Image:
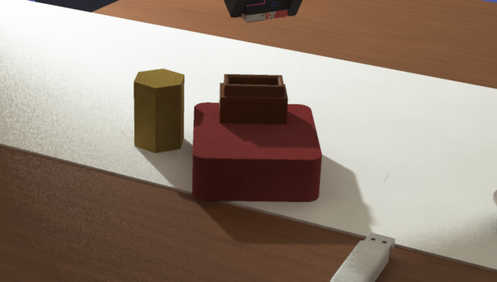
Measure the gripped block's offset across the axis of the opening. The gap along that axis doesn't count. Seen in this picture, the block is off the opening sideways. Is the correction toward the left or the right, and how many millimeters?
Toward the left, 4 mm
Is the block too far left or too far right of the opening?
right
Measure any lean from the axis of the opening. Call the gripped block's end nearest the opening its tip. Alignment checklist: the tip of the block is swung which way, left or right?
right
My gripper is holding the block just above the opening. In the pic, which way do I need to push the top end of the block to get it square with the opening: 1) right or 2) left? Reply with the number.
1
